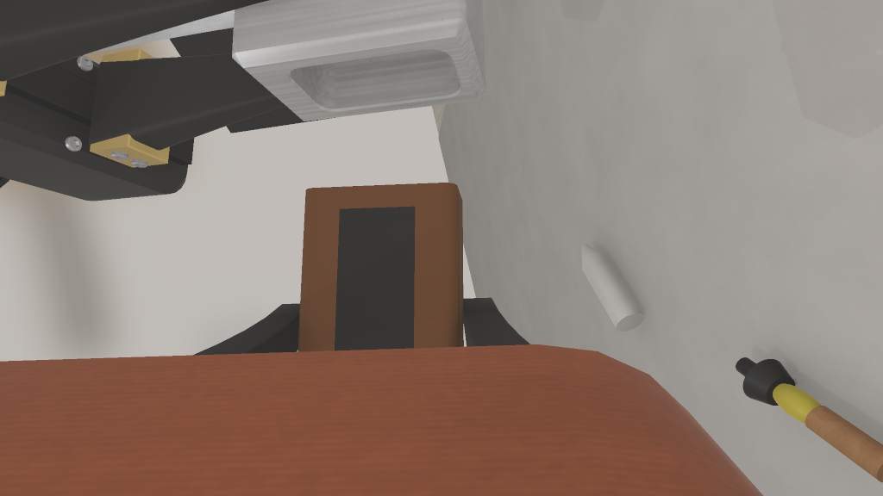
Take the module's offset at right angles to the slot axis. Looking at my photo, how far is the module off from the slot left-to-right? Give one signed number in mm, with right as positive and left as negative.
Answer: +2 mm
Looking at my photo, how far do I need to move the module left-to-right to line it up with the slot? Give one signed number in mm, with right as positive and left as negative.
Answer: -2 mm
